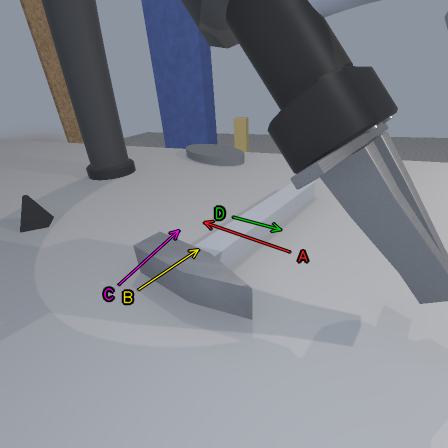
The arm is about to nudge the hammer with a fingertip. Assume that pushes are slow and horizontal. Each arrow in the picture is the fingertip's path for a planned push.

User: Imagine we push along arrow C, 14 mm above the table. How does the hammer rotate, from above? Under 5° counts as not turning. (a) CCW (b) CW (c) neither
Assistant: b
